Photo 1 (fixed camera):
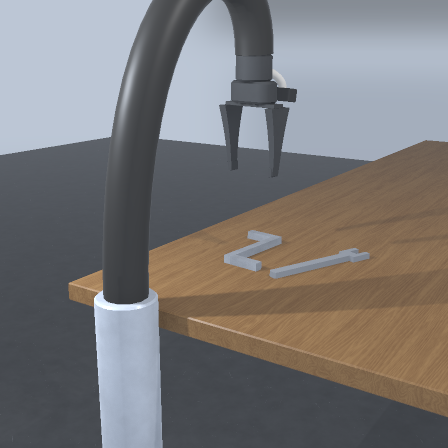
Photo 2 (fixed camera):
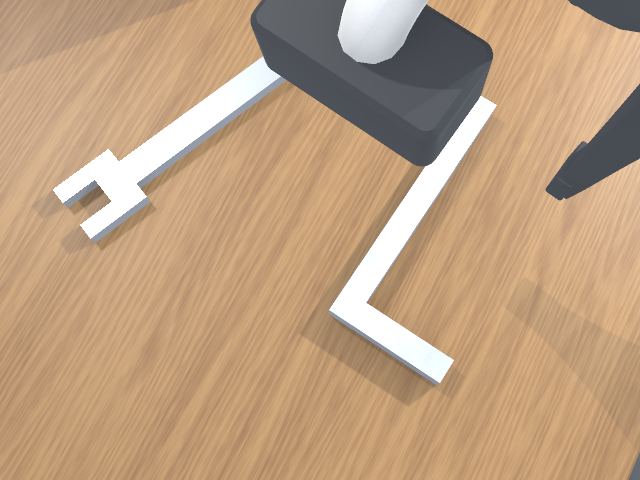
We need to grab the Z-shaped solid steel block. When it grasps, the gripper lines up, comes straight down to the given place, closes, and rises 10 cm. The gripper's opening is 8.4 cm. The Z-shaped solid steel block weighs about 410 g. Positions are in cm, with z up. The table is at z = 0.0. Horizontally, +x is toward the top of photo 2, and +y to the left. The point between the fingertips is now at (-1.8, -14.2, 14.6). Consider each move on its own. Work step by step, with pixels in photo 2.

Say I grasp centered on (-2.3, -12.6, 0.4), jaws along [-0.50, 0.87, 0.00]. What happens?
Open fingertips: (330, 258) and (457, 187)
Their height above the table: 0.4 cm
Way in: a finger hits the Z-shaped solid steel block at (453, 168).
Answer: A finger hits the Z-shaped solid steel block on the way in.

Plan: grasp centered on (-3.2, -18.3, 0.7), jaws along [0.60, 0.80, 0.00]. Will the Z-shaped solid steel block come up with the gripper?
Open fingertips: (435, 192) and (560, 279)
Their height above the table: 0.7 cm
Way in: a finger hits the Z-shaped solid steel block at (435, 171).
Answer: No

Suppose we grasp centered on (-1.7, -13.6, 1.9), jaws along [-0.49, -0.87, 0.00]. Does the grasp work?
Open fingertips: (348, 168) and (484, 239)
Their height above the table: 1.9 cm
Way in: clear.
Between the pads: nothing. They close 0.6 cm short of it.
Answer: No

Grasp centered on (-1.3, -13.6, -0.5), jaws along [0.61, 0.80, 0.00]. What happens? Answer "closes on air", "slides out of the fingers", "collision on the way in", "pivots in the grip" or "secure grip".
Open fingertips: (351, 168) and (469, 252)
Their height above the table: -0.5 cm
Way in: a finger hits the table at (351, 147).
Answer: collision on the way in
